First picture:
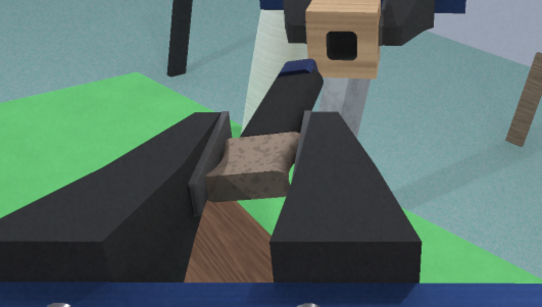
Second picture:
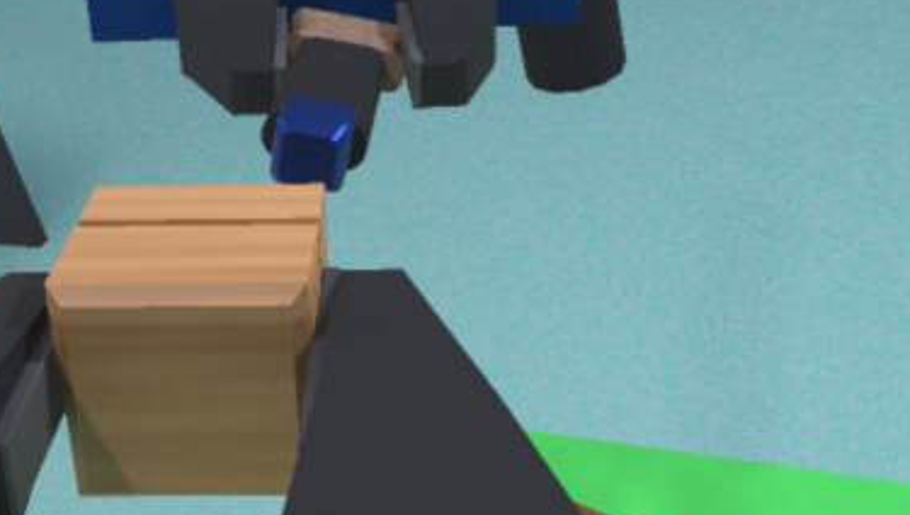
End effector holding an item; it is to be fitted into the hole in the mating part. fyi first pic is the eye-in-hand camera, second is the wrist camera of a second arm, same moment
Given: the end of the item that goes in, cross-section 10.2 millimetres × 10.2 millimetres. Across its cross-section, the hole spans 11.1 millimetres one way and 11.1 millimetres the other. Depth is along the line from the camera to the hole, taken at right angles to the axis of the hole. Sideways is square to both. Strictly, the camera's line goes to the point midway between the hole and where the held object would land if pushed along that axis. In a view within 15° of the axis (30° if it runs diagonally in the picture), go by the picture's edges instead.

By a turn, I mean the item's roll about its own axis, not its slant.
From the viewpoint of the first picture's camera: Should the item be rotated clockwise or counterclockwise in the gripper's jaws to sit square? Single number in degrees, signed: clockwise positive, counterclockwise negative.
11
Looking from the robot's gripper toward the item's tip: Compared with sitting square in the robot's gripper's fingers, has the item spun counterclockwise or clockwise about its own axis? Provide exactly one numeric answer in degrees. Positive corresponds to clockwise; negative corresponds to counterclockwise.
-11
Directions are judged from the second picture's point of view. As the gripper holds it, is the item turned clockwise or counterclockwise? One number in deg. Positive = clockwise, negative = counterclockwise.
11
